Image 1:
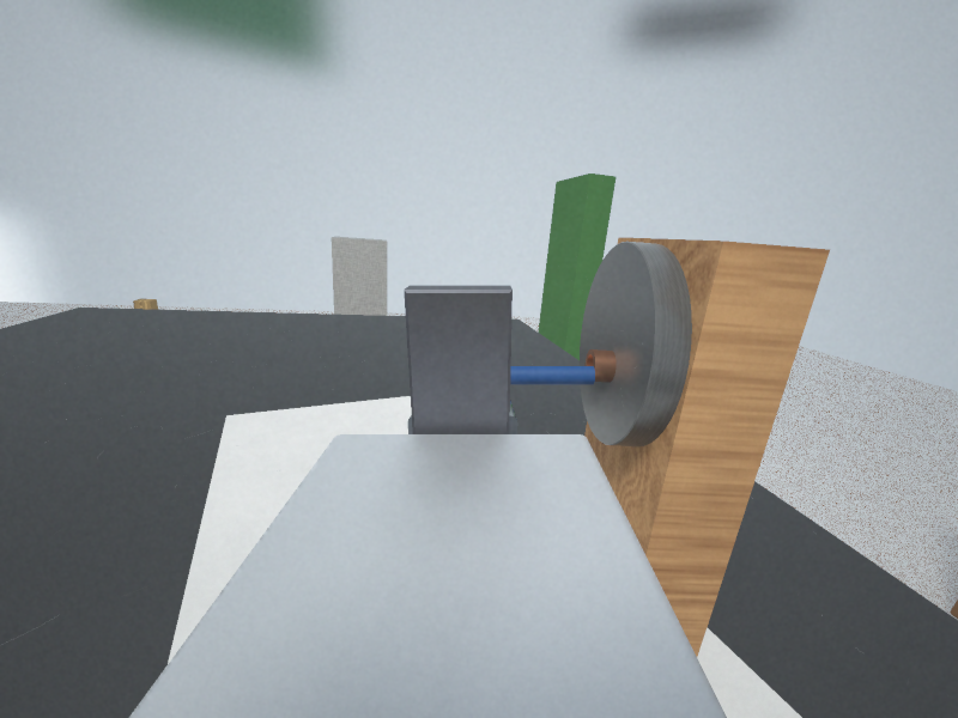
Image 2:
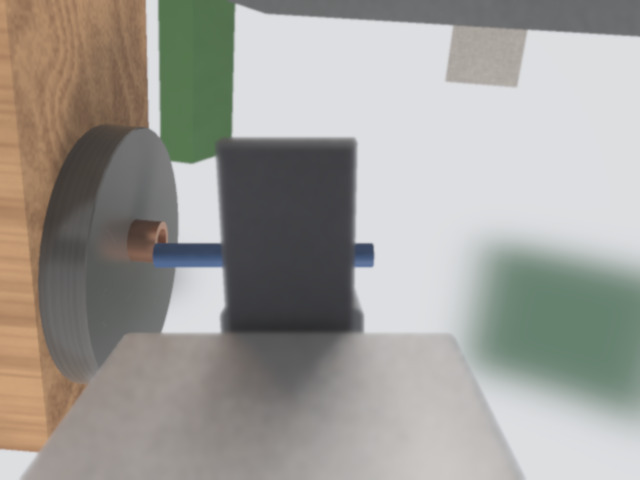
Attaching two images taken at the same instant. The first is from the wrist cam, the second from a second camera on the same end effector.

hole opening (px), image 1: [589, 365]
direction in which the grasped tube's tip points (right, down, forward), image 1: [1.00, 0.00, 0.00]
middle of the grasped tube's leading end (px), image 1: [592, 375]
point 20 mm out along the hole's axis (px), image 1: [551, 362]
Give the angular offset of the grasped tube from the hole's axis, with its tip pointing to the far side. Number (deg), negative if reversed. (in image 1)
-3.0
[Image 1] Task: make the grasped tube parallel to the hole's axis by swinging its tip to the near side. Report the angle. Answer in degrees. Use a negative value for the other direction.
-3.0
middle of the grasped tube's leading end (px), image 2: [156, 255]
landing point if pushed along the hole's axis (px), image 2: [148, 254]
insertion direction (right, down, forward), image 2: [-1.00, -0.08, 0.01]
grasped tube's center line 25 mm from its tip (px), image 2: [223, 255]
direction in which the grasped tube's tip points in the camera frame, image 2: [-1.00, 0.00, 0.00]
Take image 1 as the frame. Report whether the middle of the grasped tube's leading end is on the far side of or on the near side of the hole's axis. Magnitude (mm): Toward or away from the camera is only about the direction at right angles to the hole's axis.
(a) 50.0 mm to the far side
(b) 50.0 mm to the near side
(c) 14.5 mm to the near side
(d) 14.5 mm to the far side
c
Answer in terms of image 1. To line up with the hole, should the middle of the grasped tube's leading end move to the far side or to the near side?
far side
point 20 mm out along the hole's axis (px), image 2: [211, 246]
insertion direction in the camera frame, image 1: [1.00, 0.06, 0.05]
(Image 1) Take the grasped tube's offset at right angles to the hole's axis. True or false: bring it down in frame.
False
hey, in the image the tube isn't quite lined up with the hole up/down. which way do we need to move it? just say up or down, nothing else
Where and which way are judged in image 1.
up
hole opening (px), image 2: [161, 242]
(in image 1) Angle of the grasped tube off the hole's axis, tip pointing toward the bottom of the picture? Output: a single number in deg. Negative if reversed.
-3.6
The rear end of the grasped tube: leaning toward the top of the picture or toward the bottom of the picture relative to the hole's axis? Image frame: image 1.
down
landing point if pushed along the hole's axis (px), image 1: [598, 375]
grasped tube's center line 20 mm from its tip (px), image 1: [551, 375]
